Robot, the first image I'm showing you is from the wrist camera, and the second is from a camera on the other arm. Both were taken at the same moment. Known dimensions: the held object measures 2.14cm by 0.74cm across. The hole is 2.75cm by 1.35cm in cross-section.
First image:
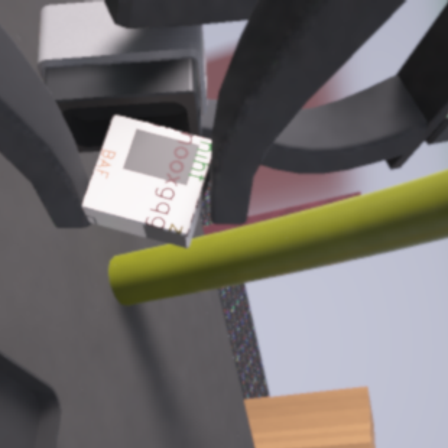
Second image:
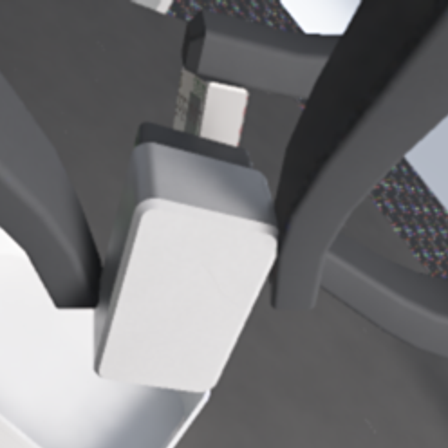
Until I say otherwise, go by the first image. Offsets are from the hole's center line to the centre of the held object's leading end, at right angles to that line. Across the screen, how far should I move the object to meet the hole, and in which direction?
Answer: 8.4 mm to the left

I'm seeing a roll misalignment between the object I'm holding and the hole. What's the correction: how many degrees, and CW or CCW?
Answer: 4° CCW

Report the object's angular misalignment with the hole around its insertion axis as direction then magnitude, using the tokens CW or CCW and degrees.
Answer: CW 4

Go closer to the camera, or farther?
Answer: Farther.

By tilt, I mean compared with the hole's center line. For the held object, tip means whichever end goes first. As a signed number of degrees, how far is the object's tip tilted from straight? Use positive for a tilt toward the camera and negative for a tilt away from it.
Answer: +5°

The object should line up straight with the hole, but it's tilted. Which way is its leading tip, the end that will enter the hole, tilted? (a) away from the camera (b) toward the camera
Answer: b

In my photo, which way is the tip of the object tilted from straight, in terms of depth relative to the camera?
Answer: Toward the camera

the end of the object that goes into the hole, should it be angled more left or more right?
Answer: left

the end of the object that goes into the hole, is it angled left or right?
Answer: right

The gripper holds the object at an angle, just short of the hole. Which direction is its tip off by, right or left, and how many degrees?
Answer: Right, 17 degrees
